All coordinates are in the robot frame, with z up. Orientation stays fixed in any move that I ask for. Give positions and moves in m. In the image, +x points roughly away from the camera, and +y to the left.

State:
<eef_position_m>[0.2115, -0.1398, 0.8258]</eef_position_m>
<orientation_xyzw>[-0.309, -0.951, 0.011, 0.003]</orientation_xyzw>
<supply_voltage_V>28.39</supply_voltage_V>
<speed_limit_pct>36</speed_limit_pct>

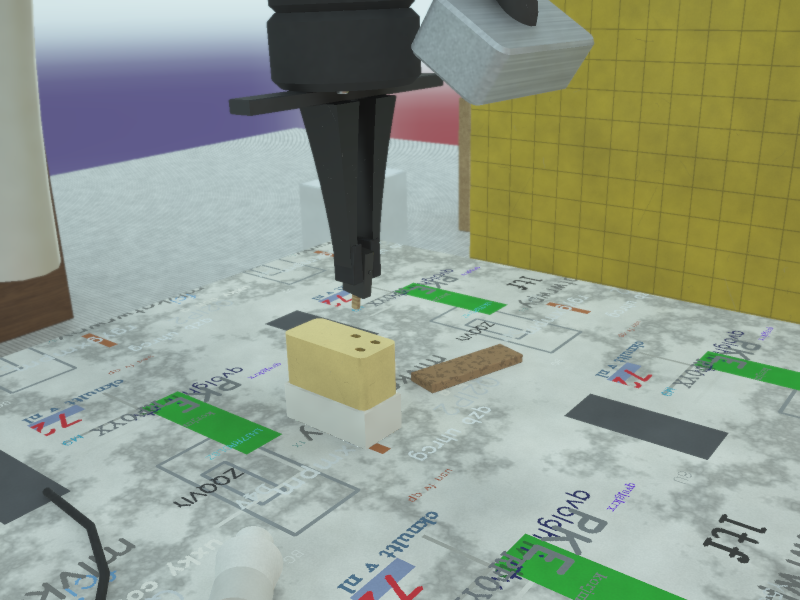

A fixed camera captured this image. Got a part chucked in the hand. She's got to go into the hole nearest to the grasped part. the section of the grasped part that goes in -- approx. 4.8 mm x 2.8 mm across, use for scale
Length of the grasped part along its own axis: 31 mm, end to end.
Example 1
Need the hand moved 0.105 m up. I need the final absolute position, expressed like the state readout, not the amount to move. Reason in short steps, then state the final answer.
Now at [0.2115, -0.1398, 0.8258]
Move by [0.0000, 0.0000, 0.1050]
x: 0.2115 + 0.0000 = 0.2115
y: -0.1398 + 0.0000 = -0.1398
z: 0.8258 + 0.1050 = 0.9308
Answer: [0.2115, -0.1398, 0.9308]
